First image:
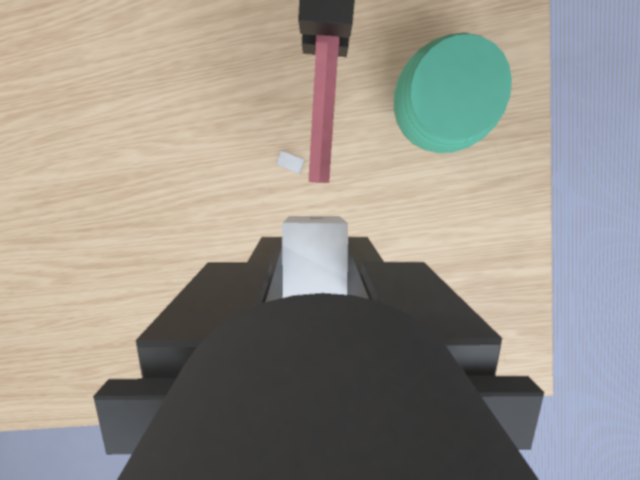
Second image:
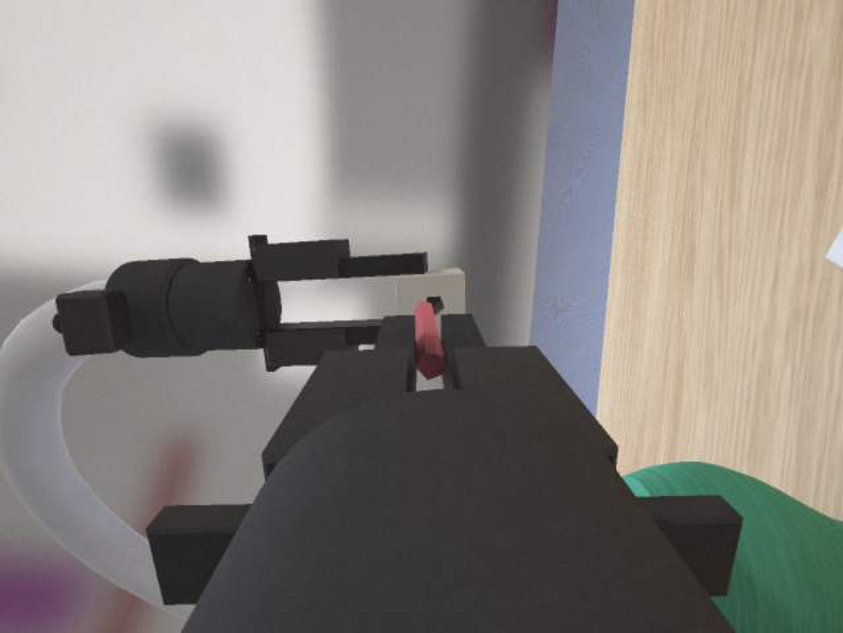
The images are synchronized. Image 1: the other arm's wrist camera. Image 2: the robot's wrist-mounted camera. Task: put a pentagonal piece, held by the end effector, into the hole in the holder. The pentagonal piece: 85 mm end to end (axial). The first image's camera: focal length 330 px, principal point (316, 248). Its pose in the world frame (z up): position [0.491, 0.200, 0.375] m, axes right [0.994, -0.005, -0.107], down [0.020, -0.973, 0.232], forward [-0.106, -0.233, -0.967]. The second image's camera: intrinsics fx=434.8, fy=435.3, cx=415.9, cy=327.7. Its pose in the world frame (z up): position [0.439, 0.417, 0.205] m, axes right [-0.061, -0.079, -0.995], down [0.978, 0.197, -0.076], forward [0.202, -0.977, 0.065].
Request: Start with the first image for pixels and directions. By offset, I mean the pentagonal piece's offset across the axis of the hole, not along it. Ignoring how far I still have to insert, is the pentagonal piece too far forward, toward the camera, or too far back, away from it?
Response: It's too far forward.

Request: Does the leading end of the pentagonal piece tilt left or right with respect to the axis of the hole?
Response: Left

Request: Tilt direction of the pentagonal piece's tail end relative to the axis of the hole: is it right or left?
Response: Right

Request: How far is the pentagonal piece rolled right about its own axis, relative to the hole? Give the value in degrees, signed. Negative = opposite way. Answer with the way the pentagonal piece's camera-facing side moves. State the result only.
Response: -17.4

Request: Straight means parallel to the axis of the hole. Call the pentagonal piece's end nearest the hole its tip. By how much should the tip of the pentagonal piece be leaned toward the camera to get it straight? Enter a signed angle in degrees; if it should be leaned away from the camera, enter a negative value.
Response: -1.5°
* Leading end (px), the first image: (318, 182)
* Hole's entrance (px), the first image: (319, 218)
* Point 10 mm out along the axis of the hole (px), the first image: (319, 197)
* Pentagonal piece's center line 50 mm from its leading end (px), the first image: (325, 70)
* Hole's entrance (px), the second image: (434, 305)
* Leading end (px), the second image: (423, 309)
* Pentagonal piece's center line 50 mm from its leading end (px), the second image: (427, 336)
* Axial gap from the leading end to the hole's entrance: 17 mm
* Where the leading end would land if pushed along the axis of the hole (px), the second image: (423, 304)
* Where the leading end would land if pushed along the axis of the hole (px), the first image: (318, 219)
